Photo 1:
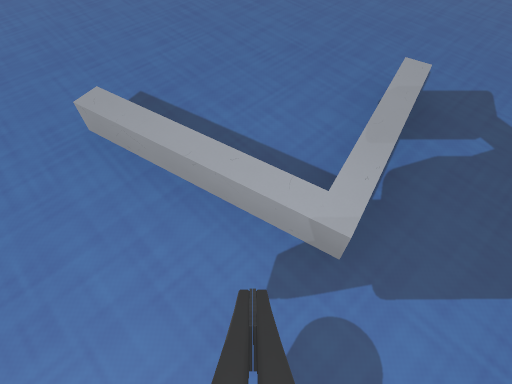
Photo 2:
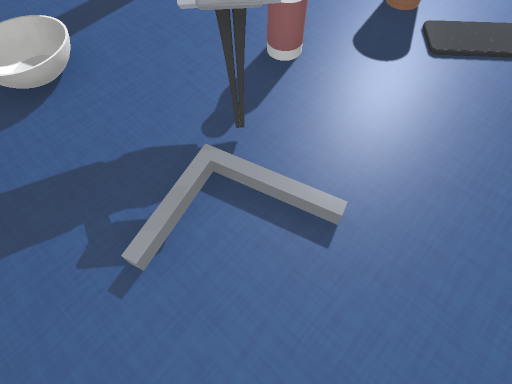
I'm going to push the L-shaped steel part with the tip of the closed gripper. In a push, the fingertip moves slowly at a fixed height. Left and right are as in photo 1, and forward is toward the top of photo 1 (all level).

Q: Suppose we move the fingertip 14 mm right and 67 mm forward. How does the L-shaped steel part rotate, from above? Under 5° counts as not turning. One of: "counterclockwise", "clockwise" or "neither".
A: neither

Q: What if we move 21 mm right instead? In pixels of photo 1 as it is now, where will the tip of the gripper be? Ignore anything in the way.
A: (310, 306)

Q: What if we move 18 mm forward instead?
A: (253, 258)
